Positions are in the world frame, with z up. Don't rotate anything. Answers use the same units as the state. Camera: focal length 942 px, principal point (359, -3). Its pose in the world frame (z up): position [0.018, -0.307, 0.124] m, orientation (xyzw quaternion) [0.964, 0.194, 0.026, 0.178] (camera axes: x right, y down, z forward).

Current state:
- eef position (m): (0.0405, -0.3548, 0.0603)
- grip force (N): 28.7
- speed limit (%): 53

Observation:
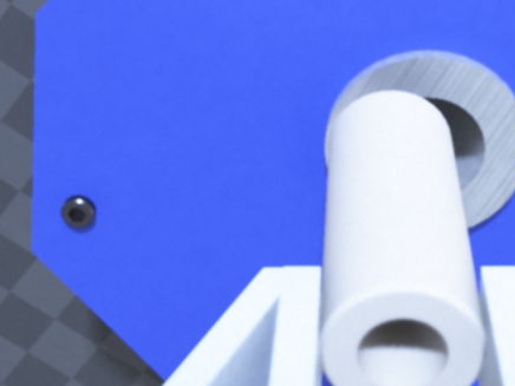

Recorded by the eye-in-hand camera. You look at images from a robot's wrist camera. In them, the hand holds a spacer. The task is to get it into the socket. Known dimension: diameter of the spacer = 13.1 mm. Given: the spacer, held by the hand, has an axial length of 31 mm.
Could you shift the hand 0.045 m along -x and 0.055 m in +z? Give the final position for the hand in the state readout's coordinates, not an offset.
(-0.0045, -0.3548, 0.1153)

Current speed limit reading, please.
53%

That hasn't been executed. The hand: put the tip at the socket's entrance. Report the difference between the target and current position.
(0.0056, -0.0023, -0.0064)
